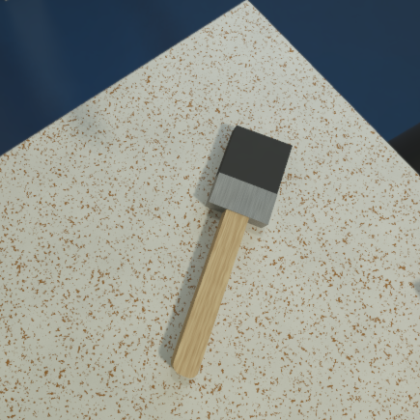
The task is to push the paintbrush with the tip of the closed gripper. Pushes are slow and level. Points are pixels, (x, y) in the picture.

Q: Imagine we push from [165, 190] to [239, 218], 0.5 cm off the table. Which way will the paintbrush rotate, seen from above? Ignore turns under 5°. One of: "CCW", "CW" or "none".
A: CW
